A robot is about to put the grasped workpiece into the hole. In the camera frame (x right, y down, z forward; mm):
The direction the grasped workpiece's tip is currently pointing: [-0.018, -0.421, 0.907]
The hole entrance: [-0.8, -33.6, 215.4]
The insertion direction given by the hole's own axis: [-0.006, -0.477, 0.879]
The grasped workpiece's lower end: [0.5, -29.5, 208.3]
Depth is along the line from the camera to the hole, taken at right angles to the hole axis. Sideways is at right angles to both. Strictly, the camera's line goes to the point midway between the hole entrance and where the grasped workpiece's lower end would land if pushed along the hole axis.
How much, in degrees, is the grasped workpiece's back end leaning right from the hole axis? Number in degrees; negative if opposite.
1
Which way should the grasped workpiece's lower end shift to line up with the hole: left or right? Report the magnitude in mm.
1 mm left
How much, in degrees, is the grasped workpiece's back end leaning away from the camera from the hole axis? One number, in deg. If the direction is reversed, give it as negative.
-4
